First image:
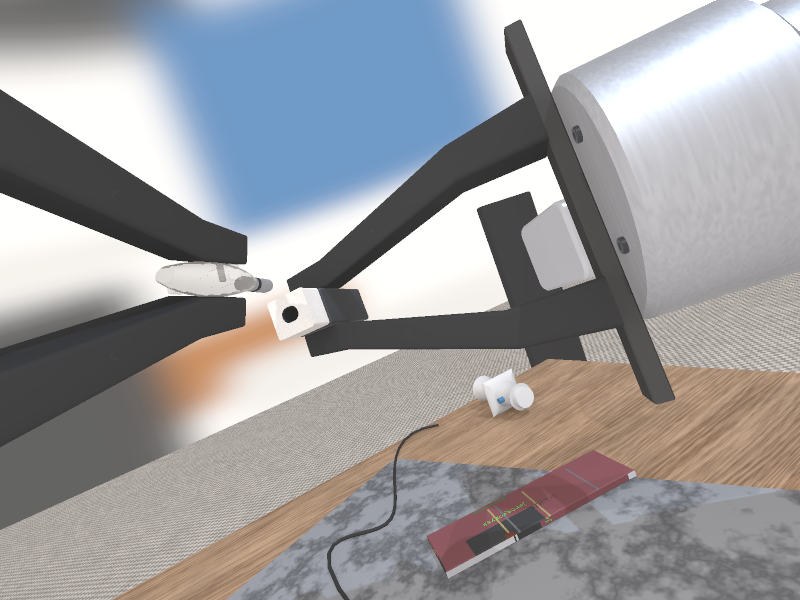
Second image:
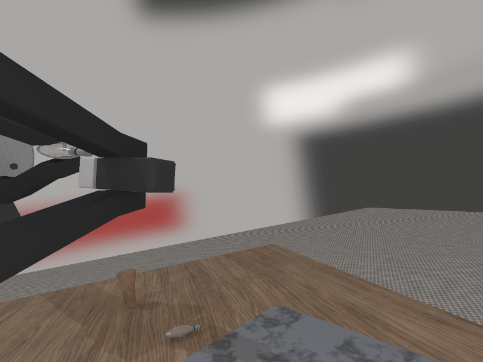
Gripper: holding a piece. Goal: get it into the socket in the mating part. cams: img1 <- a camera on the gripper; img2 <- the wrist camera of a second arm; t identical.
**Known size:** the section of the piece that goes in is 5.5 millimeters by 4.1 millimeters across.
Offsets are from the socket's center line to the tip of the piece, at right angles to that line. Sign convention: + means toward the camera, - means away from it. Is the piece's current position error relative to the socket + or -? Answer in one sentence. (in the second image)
The error is -.

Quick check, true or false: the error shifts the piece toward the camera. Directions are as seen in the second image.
False

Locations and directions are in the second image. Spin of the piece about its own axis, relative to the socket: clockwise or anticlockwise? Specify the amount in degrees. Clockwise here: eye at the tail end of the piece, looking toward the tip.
4.8° clockwise

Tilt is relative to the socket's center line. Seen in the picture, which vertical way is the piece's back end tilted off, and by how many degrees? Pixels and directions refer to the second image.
Up, 3.1°

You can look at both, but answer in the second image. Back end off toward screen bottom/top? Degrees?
Toward screen top, 3.1°

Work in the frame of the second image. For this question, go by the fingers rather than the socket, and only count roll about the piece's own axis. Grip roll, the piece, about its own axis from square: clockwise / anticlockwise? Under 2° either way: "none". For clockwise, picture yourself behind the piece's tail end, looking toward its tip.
Anticlockwise
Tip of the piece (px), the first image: (266, 286)
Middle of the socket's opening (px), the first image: (290, 314)
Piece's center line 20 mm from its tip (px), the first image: (221, 281)
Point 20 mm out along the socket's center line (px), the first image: (249, 317)
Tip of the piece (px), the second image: (88, 152)
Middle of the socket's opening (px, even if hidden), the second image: (94, 173)
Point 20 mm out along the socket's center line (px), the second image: (69, 172)
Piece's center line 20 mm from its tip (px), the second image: (63, 150)
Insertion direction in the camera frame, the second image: [0.91, 0.04, -0.42]
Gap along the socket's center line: 6.4 mm
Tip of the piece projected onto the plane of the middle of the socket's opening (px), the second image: (97, 152)
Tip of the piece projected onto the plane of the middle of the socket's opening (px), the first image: (278, 286)

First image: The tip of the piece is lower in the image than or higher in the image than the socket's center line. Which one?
Higher

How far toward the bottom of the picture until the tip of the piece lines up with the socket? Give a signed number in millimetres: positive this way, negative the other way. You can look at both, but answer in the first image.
9.7
